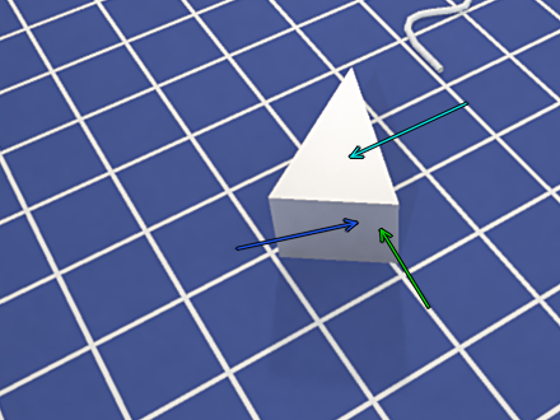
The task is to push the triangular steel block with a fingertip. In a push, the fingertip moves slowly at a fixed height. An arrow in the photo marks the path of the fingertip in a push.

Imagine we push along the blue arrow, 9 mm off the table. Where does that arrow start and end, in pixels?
From (237, 248) to (355, 223)

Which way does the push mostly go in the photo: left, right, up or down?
right

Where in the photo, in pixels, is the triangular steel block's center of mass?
(342, 184)

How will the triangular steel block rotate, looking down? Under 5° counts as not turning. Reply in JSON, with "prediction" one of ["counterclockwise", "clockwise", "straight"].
{"prediction": "counterclockwise"}
